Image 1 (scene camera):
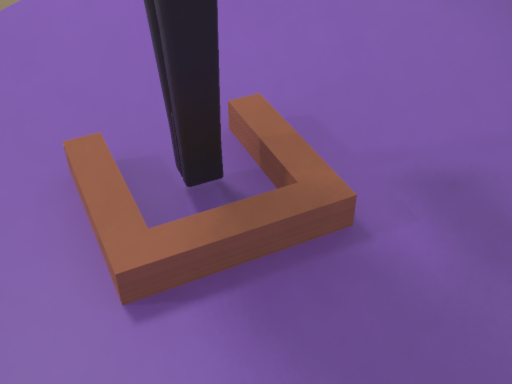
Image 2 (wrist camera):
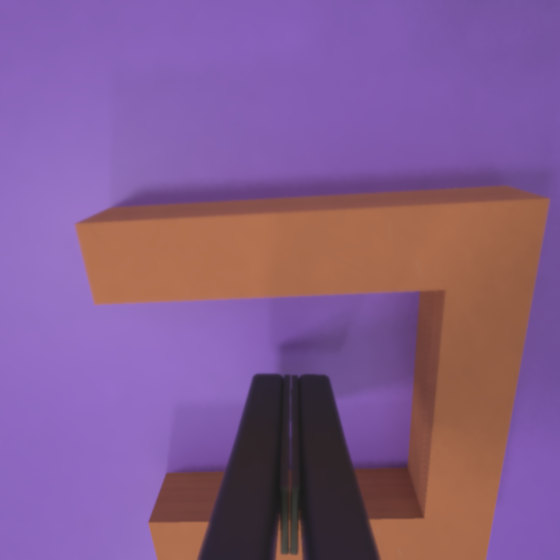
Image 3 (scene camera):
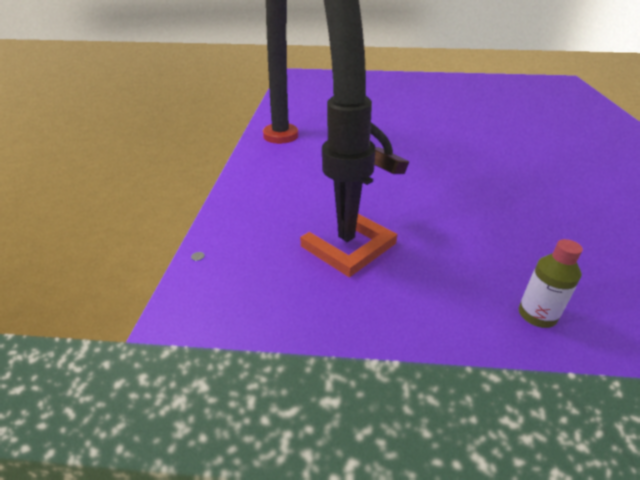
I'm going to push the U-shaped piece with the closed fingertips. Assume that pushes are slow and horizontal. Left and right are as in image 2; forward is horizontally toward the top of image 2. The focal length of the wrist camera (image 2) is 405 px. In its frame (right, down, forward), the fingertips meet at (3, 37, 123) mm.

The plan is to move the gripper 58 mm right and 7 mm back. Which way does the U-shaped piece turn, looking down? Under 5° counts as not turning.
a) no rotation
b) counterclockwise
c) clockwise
a
